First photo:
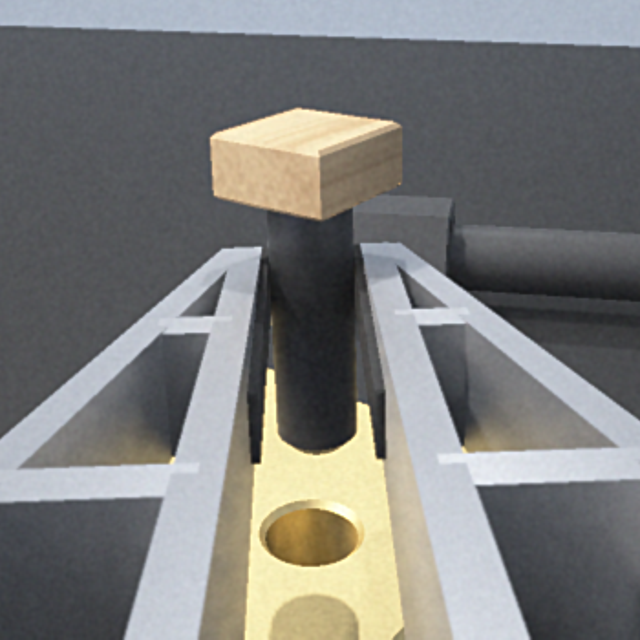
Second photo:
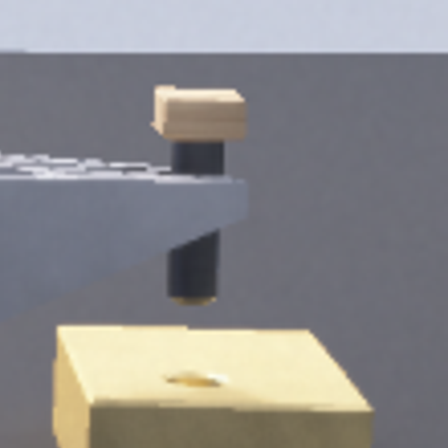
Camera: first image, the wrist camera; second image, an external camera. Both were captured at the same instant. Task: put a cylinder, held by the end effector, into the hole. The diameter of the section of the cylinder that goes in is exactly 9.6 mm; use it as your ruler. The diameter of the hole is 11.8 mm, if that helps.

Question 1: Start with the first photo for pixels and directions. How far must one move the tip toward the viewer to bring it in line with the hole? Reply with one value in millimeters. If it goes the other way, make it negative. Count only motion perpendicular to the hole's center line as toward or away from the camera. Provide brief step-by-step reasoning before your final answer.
The first photo: tip at (317, 439), hole at (311, 531)
The second photo: tip at (191, 302), hole at (195, 379)
Let g be the gap along the axis, d the offset away from the first photo's camera, and s the offset to the right in the first photo
s ≈ 0.9 mm
In the first photo it looks 10.2 mm out along the axis: 0.81 g + 0.59 d = 10.2
In the second photo it looks -1.6 mm across the axis (right is positive): 0.68 d + 0.73 s = -1.6
Solving: g = 15.0 mm, d = -3.3 mm
Answer: -3.3

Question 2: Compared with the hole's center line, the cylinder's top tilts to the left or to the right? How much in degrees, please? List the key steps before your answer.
Tip at (317, 439)
30 mm back along its center line: (309, 199)
If it were straight, that would be at (313, 199)
The difference has a component of 4.3 px to the left
At about 8.98 px/mm, that's 4.3 / 8.98 = 0.5 mm
Its top leans asin(0.5 / 30) = 1° that way, so its tip points to the right
Answer: left, 1 deg
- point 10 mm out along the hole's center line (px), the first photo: (310, 461)
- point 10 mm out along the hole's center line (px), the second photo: (198, 326)
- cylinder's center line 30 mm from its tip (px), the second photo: (198, 139)
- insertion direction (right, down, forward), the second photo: [-0.06, 0.95, 0.32]
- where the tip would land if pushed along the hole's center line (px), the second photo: (187, 382)
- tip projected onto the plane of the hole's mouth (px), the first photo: (319, 548)

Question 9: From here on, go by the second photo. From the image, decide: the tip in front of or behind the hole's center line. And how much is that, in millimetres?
in front, 3.1 mm

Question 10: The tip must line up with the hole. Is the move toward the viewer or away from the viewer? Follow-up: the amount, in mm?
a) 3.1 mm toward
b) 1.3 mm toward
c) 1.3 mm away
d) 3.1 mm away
d
